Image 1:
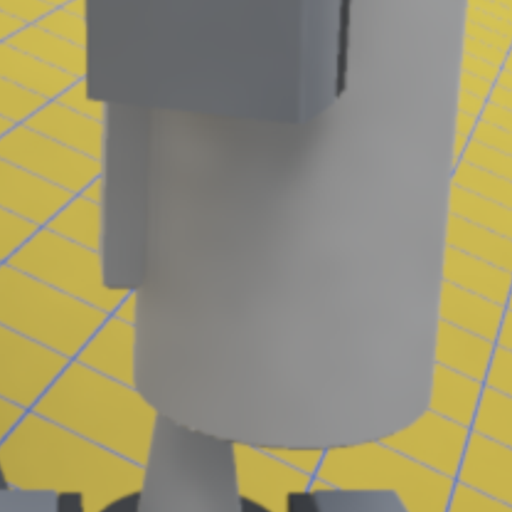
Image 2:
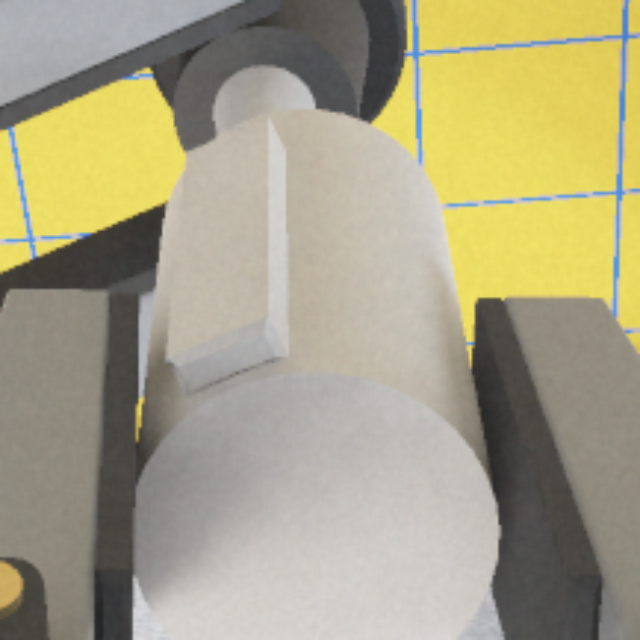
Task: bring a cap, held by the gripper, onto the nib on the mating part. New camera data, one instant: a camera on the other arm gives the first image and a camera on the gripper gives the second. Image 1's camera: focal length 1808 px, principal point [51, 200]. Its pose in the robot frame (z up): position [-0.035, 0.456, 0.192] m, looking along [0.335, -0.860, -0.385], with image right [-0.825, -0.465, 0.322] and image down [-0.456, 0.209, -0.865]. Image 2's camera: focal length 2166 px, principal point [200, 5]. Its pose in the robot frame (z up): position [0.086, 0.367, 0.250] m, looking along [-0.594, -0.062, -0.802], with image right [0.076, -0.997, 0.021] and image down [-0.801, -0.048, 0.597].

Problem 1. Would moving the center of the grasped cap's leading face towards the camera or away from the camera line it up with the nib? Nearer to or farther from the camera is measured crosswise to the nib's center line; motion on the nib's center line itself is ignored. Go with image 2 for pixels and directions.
Towards
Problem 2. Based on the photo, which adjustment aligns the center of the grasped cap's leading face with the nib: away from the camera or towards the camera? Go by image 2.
Towards
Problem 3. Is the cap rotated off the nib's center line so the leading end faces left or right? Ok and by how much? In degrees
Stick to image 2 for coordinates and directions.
Left, 3 degrees
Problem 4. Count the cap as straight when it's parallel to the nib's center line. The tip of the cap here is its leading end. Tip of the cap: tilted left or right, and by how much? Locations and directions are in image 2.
Left by 3°
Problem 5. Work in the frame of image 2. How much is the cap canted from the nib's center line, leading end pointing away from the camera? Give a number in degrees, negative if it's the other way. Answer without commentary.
1
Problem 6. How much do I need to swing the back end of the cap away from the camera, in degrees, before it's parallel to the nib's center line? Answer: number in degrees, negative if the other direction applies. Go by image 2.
1
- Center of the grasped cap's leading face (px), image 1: [280, 384]
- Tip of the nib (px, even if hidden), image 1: [193, 400]
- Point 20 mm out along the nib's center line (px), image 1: [202, 105]
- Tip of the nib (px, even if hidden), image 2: [256, 168]
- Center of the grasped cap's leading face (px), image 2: [303, 239]
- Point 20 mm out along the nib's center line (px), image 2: [237, 300]
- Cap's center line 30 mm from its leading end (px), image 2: [310, 466]
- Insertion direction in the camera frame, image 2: [0.08, -0.32, 0.94]
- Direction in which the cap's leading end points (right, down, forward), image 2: [0.03, -0.31, 0.95]
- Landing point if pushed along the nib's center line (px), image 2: [303, 235]
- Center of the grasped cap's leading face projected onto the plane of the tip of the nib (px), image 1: [280, 393]
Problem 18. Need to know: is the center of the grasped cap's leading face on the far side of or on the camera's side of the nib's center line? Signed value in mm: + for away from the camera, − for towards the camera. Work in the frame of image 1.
1.6
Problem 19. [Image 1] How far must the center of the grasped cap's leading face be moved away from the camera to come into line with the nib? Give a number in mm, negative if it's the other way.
-1.6
